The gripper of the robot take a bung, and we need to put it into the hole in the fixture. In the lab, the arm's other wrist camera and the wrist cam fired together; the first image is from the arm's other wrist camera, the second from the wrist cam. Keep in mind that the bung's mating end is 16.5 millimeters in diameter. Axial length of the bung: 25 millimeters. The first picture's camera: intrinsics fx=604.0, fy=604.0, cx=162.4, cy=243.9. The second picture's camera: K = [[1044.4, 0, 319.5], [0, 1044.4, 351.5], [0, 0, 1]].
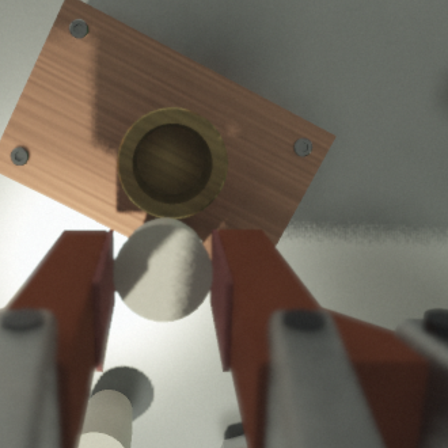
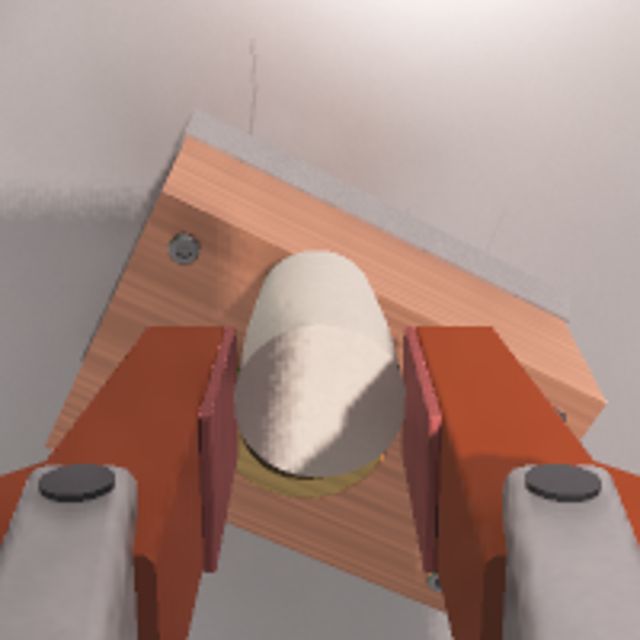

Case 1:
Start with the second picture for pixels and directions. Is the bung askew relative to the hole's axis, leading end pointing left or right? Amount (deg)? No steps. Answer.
1.2 degrees left

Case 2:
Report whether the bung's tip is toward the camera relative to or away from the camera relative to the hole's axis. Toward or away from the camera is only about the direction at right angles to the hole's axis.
Toward

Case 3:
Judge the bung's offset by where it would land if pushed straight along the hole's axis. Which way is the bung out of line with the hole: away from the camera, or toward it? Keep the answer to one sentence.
It is out of line toward the camera.

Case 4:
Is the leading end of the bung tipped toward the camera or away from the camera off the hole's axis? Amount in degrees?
0.4 degrees toward
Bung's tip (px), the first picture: [165, 249]
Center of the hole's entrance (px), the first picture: [172, 164]
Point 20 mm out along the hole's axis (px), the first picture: [174, 167]
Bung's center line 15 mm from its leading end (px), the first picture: [163, 263]
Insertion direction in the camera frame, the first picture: [0.00, -0.16, 0.99]
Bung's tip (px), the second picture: [316, 303]
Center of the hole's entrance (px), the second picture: [304, 424]
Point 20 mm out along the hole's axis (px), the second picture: [302, 511]
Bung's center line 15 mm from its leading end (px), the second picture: [318, 358]
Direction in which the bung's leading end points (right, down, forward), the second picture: [-0.02, -0.44, 0.90]
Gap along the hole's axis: 2 mm
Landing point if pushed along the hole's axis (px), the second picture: [316, 296]
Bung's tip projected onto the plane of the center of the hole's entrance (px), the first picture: [165, 248]
